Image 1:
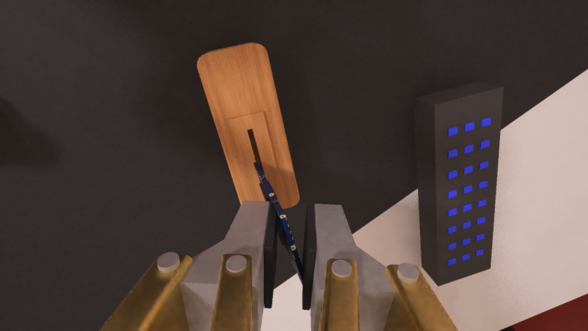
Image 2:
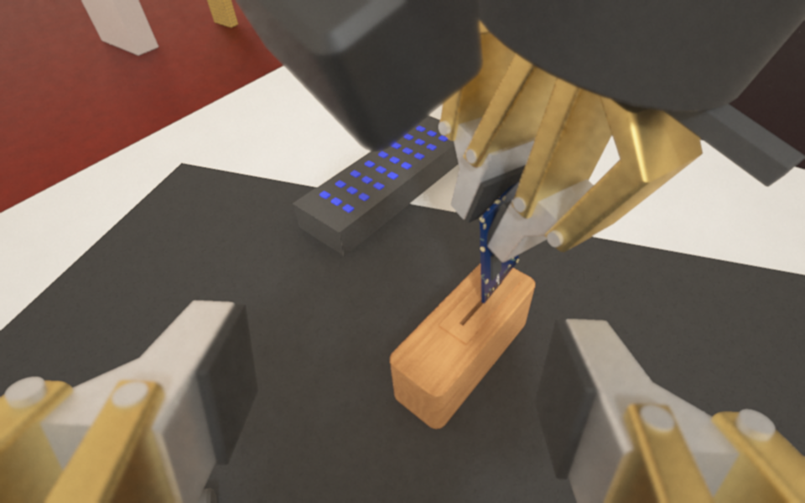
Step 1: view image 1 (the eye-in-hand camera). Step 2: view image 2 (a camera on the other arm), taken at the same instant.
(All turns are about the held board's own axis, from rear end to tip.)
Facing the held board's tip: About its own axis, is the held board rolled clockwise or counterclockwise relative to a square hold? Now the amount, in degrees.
clockwise, 18°
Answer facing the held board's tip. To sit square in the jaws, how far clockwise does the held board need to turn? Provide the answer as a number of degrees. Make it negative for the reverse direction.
-18
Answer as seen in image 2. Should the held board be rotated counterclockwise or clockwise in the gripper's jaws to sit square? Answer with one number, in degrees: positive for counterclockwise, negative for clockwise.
-18
